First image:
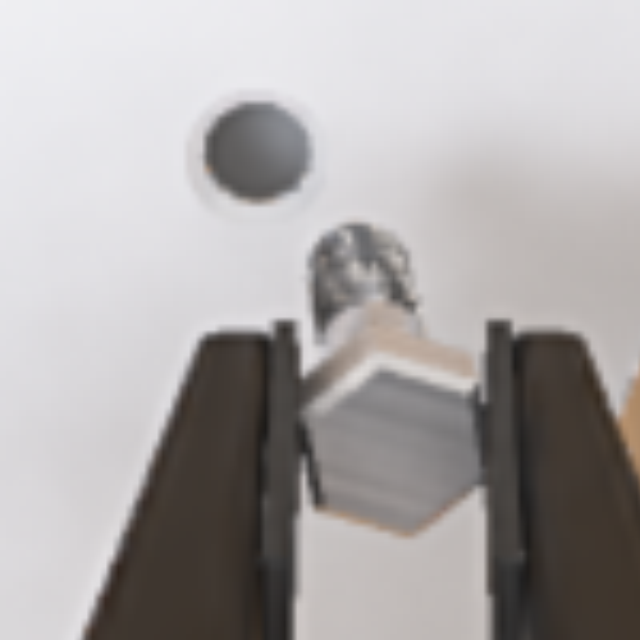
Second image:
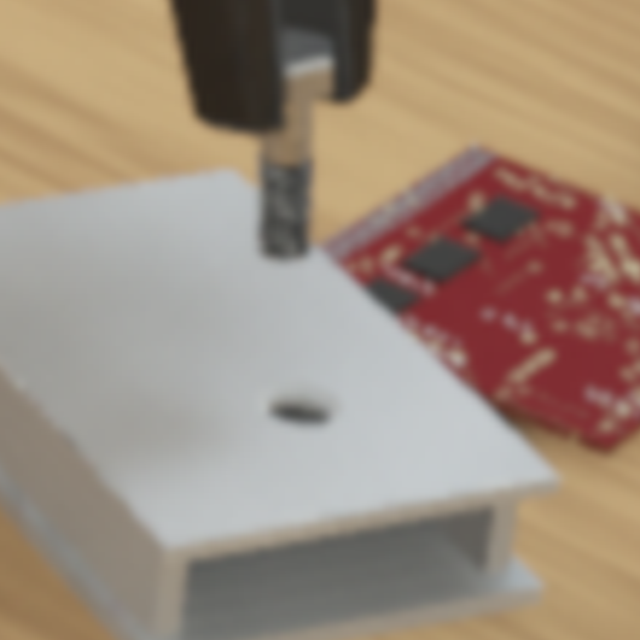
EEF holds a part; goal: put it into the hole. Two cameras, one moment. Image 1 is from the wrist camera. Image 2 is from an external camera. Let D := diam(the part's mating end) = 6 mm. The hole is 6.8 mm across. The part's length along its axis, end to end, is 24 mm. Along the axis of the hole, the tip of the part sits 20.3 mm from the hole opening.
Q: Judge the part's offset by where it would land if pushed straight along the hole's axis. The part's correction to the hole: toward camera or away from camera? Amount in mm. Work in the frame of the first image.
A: Toward camera, 0.7 mm.
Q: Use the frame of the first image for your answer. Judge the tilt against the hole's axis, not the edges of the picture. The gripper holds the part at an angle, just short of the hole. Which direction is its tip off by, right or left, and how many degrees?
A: Left, 3.2 degrees
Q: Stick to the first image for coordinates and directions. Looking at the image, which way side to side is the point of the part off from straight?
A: Left
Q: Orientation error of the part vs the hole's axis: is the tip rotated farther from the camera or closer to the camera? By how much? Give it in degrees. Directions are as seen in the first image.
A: 5.0° closer
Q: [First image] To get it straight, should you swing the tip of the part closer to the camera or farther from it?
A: farther
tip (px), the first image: [356, 267]
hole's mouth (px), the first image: [257, 159]
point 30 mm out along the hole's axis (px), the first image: [256, 314]
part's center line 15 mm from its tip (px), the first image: [380, 378]
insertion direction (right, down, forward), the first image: [-0.04, -0.34, 0.94]
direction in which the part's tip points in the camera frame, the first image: [-0.09, -0.42, 0.90]
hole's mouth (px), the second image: [300, 403]
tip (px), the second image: [284, 250]
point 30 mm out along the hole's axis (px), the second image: [333, 156]
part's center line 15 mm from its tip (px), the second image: [285, 122]
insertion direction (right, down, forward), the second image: [-0.05, 0.92, 0.38]
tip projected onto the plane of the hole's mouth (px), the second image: [262, 417]
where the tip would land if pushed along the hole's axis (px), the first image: [348, 166]
